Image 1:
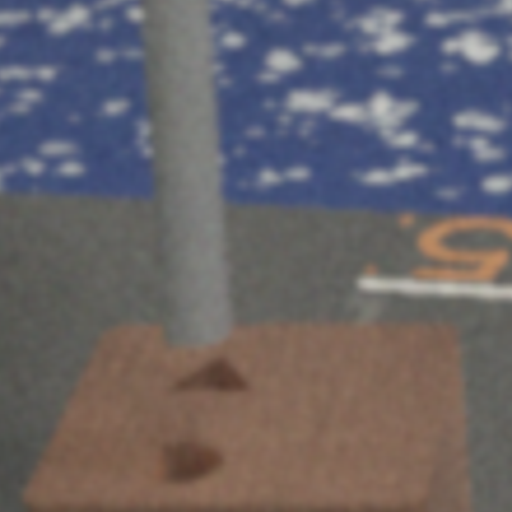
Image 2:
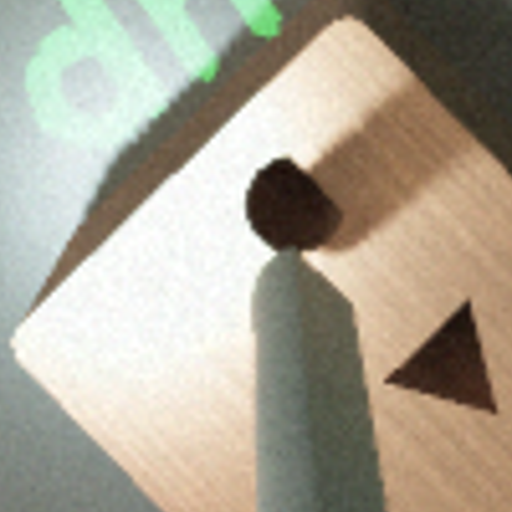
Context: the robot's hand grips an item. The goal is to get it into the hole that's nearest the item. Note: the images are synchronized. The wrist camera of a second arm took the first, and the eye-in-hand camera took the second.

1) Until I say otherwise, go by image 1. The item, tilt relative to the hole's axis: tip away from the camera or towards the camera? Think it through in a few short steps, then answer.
If it were straight, the item would be seen about 66° from end-on
It's seen about 72° from end-on
Its back end leans 72 - 66 = 6° away from the camera, so its tip points towards the camera
So: towards

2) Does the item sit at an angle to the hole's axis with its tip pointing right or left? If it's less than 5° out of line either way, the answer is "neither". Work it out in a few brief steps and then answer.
Tip at (192,334)
30 mm back along its center line: (176,104)
If it were straight, that would be at (171,111)
The difference has a component of 5.0 px right
At about 7.9 px/mm, that's 5.0 / 7.9 = 0.6 mm
Its back end leans asin(0.6 / 30) = 1° that way, so its tip points left
So: neither

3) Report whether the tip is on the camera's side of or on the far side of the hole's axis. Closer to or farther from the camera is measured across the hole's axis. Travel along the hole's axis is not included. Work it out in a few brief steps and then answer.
Image 1: tip at (192,334), hole at (180,462)
Image 2: tip at (303,295), hole at (294,204)
Let g be the gap along the axis, d the offset away from image 1's camera, and s the offset to the right in image 1
s ≈ 3.0 mm
In image 1 it looks 15.6 mm out along the axis: 0.89 g + 0.45 d = 15.6
In image 2 it looks 2.2 mm across the axis (right is positive): 0.91 d - 0.41 s = 2.2
Solving: g = 15.6 mm, d = 3.8 mm
So: far side

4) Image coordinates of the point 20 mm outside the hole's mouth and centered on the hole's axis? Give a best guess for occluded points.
(167,316)

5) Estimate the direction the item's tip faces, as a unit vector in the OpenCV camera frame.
[0.07, 0.99, 0.08]

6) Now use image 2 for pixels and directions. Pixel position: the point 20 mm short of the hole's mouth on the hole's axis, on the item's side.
(285,263)

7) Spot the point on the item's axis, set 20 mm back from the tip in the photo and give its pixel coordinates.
(312,390)

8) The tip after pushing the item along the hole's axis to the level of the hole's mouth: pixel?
(308,246)

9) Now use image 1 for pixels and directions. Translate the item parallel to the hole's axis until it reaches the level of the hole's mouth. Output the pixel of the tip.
(202,446)
